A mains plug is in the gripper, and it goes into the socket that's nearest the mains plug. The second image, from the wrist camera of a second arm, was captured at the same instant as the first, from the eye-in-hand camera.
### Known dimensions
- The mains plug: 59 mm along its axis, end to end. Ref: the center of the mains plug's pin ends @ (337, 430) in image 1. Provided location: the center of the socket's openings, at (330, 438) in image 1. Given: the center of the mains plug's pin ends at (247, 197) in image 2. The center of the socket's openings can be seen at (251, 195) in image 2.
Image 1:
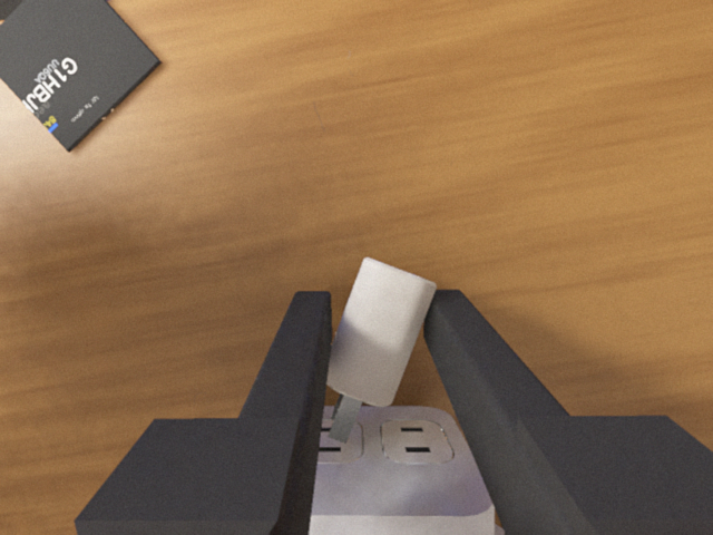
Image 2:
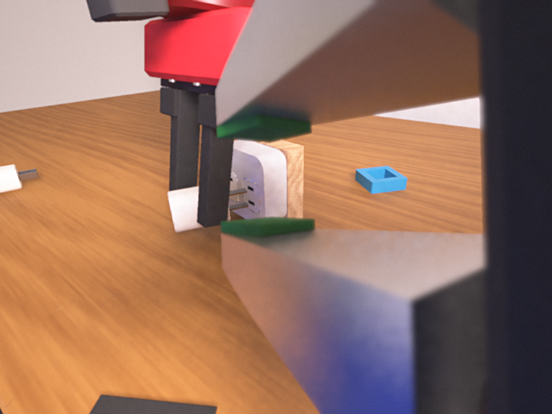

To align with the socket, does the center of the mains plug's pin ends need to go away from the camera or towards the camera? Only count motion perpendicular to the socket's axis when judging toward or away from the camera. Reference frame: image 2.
Towards
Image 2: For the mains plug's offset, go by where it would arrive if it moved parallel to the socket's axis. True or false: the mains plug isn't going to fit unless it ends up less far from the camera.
True
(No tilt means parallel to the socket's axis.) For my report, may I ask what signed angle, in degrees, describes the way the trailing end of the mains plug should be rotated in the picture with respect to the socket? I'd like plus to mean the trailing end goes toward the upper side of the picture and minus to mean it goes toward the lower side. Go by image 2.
-9°
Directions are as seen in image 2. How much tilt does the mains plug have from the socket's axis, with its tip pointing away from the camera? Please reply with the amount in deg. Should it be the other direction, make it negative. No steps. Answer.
-19
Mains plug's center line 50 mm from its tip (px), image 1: (389, 294)
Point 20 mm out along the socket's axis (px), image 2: (230, 203)
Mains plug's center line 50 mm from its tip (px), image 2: (183, 209)
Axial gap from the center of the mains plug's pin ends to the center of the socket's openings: 2.2 mm
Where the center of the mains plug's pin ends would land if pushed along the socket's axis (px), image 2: (249, 196)
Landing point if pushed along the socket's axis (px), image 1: (337, 436)
